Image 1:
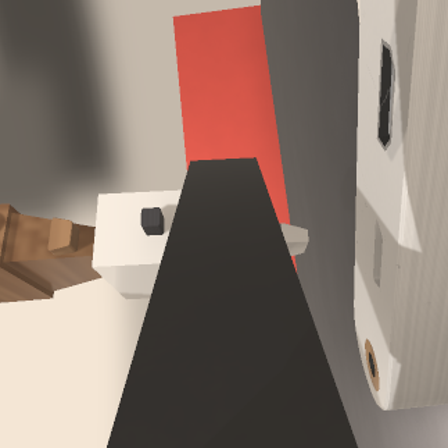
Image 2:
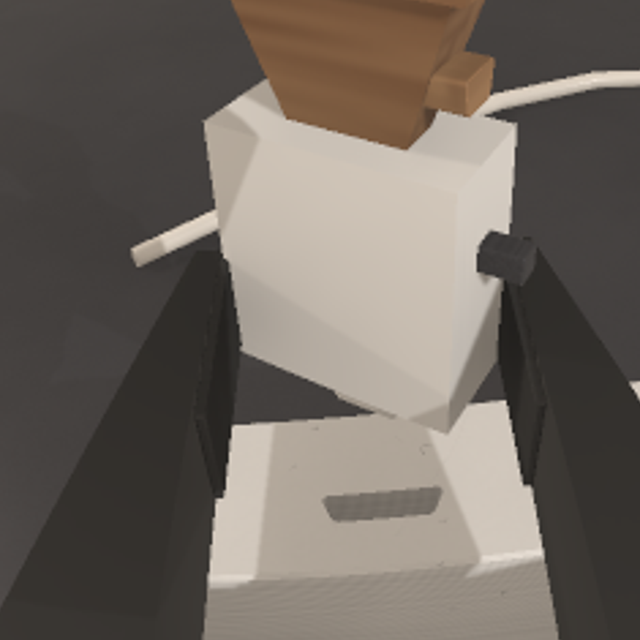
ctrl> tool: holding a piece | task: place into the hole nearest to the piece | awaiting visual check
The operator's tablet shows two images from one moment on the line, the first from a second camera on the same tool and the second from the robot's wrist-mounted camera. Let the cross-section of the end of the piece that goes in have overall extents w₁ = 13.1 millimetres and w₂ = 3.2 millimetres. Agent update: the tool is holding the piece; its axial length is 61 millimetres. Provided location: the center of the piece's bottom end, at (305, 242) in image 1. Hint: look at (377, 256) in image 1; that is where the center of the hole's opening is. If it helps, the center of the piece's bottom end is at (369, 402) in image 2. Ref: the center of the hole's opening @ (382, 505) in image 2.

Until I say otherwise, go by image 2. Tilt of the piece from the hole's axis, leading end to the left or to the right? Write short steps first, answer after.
Leading end at (369, 402)
30 mm back along its center line: (359, 169)
If it were straight, that would be at (332, 172)
The difference has a component of 27.0 px to the right
At about 11.32 px/mm, that's 27.0 / 11.32 = 2.4 mm
Its tail end leans asin(2.4 / 30) = 5° that way, so its leading end points to the left
=> Left
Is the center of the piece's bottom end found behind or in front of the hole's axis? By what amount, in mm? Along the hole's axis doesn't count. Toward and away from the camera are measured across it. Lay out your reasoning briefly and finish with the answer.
Image 2: leading end at (369, 402), hole at (382, 505)
Image 1: leading end at (305, 242), hole at (377, 256)
Let g be the gap along the axis, d the offset away from image 2's camera, and s the offset to the right in image 2
s ≈ 0.4 mm
In image 2 it looks 11.4 mm out along the axis: 0.59 g + 0.81 d = 11.4
In image 1 it looks 12.0 mm out along the axis: 0.97 g + 0.18 d - 0.15 s = 12.0
Solving: g = 11.4 mm, d = 5.8 mm
=> Behind, 5.8 mm
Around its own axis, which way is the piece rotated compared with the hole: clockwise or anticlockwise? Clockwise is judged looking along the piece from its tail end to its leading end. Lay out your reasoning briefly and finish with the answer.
Across its leading end, its midline runs from (337, 389) to (402, 415)
Matched to the hole, that would run from (331, 403) to (406, 400)
So it's rolled about 32° clockwise
=> Clockwise
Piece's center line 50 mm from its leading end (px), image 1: (28, 256)
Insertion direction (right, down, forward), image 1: [0.99, -0.12, -0.03]
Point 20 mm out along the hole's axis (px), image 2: (363, 387)
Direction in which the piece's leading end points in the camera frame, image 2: [0.03, 0.86, 0.51]
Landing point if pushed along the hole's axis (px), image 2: (379, 465)
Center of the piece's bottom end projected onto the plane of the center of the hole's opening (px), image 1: (367, 234)
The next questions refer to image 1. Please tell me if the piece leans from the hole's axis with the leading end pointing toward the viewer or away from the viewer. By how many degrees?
Away, 3°
